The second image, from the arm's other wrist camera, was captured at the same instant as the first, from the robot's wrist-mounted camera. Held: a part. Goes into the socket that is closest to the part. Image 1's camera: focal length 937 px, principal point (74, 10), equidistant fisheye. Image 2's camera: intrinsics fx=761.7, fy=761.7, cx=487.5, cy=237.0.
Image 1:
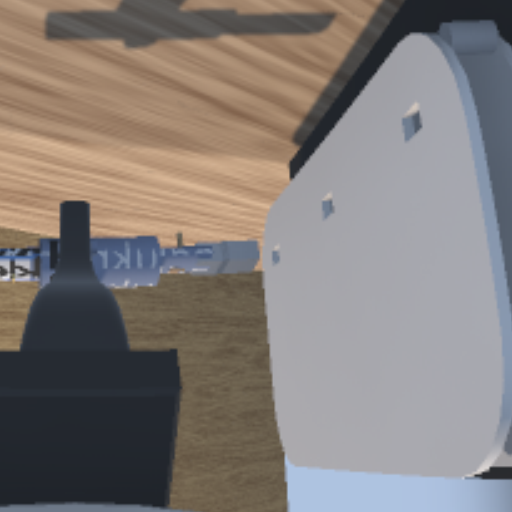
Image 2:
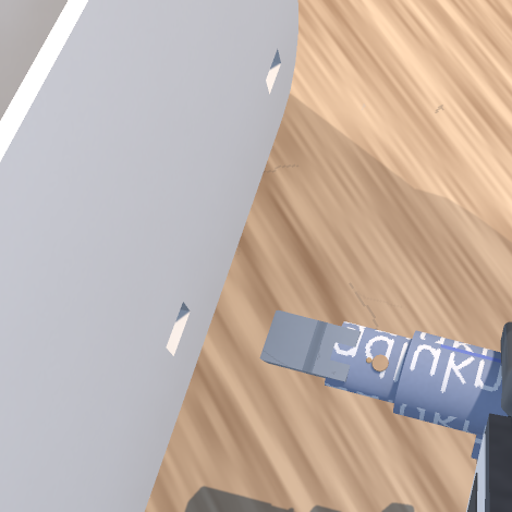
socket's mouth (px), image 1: (327, 206)
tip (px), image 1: (254, 256)
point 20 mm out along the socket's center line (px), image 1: (233, 213)
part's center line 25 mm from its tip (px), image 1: (131, 261)
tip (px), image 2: (270, 336)
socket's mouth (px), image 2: (178, 328)
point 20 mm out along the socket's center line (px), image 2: (303, 351)
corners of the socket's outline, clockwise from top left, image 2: (183, 301), (190, 311), (173, 356), (165, 347)
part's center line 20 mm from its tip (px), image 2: (402, 370)
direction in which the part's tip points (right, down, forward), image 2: [-0.97, -0.25, 0.03]
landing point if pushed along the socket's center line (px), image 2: (157, 315)
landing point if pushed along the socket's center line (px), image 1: (334, 249)
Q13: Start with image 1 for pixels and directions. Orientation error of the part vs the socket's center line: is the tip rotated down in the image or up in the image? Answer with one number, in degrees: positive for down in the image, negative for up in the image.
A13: 1
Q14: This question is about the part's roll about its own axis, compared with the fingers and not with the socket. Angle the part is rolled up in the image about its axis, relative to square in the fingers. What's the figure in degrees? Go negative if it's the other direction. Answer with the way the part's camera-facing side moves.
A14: -30
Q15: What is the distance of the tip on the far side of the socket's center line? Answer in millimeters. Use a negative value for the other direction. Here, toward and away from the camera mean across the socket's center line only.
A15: -3.3
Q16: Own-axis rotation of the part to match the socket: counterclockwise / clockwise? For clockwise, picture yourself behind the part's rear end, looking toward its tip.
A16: clockwise
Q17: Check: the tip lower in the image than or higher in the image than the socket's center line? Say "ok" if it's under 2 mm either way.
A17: lower
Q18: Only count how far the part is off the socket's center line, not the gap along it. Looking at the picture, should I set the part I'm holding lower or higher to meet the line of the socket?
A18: higher
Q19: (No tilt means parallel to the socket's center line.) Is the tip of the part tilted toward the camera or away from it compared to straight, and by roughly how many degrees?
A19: Away from the camera, 4°
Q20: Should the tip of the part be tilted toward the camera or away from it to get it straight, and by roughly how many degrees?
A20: Toward the camera, 4°
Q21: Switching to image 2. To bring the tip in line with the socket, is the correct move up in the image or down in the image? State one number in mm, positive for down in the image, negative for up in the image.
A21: 1.4
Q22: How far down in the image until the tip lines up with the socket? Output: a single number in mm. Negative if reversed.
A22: 1.4
